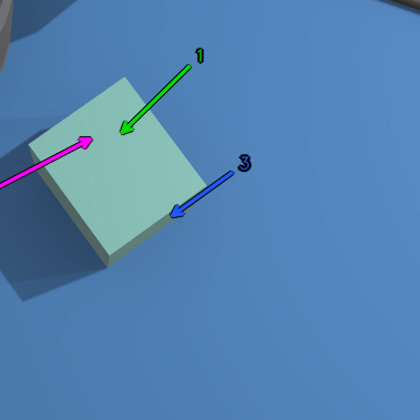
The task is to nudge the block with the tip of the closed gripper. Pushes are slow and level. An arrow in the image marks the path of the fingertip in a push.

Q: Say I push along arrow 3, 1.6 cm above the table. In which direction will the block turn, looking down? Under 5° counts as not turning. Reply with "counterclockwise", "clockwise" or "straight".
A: clockwise
